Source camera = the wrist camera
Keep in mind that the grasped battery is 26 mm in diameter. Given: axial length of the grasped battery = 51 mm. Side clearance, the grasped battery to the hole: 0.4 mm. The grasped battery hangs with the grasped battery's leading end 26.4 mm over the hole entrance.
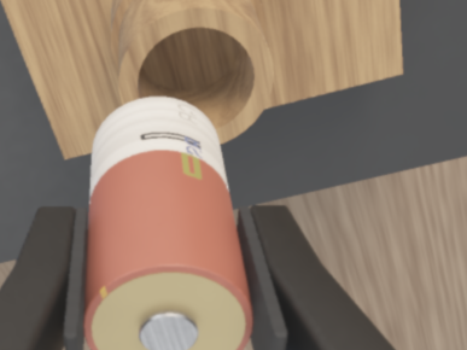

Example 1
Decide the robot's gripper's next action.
Move the grasped battery 10.4 mm to the right and 0.5 mm toward the viewer. Then push it straight in.
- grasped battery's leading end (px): (155, 153)
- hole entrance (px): (195, 83)
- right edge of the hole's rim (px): (254, 74)
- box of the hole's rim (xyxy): [138, 27, 254, 133]
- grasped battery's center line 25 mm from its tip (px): (161, 228)
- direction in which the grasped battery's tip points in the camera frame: [0.00, -0.64, 0.77]
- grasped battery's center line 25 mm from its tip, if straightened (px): (161, 228)
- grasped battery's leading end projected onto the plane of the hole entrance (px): (151, 91)
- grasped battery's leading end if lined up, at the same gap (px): (206, 144)
